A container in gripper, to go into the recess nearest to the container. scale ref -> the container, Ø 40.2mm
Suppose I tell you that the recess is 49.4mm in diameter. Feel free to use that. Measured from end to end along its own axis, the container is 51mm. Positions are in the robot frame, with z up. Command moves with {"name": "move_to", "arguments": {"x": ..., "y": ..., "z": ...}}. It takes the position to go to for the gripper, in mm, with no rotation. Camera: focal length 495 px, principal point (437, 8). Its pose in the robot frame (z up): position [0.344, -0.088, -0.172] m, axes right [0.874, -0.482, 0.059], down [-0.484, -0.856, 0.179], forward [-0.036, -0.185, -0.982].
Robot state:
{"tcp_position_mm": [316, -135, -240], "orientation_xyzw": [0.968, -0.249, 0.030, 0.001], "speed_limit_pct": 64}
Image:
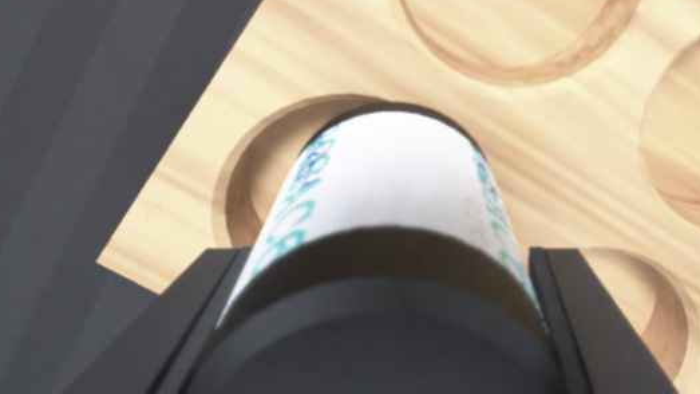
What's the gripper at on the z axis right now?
-240
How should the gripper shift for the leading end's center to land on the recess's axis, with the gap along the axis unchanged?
{"name": "move_to", "arguments": {"x": 305, "y": -136, "z": -240}}
